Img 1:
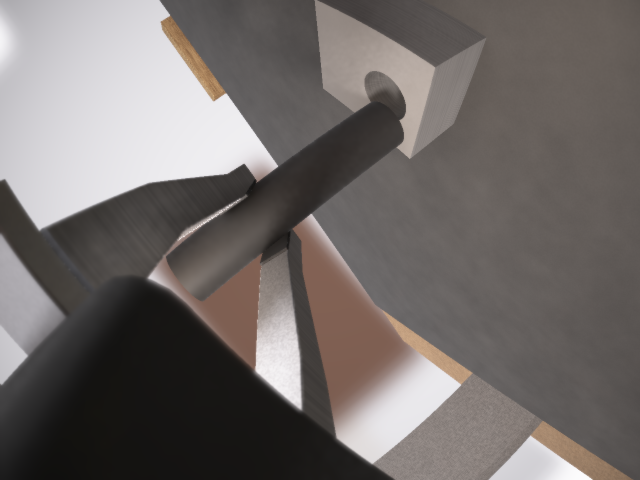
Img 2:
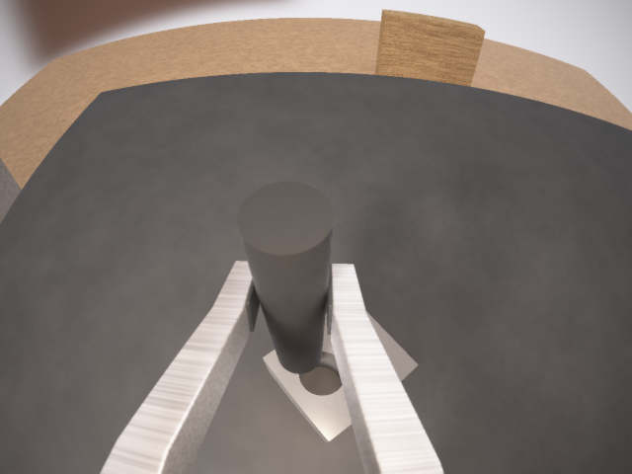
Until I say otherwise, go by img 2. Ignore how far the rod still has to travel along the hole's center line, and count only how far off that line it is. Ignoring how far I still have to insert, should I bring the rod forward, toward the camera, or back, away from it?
I should bring it forward.
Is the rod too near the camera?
No
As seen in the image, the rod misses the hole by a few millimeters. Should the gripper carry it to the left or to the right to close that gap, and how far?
To the right, 13.1 mm
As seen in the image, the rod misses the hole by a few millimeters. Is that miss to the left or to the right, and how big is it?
To the left, 13.1 mm
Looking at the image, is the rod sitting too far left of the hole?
Yes
